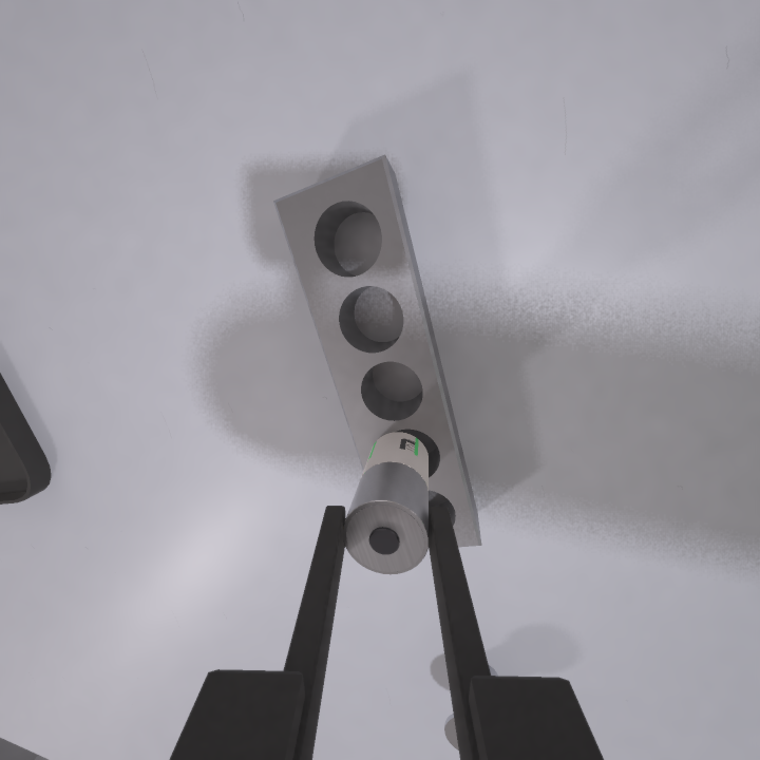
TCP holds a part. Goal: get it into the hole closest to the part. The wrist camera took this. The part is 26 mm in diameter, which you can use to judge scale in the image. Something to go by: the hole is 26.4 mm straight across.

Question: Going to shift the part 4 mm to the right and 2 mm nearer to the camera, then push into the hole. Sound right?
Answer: No. Swing the part's rear end 2° to the left and 4° further from the camera, pivoting on its tip. Then make that move, and push it straight in.
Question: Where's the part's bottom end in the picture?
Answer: (399, 458)
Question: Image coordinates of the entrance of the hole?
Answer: (409, 456)
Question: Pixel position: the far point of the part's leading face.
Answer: (393, 483)
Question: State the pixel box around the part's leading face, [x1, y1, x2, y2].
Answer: [370, 431, 428, 484]
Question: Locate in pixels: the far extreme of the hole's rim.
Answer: (403, 480)
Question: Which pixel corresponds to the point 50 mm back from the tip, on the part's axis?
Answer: (384, 539)
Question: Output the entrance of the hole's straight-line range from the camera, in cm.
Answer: 14.9 cm
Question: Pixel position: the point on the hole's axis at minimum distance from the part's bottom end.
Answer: (409, 457)
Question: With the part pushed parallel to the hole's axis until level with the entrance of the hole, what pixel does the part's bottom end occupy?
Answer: (399, 457)
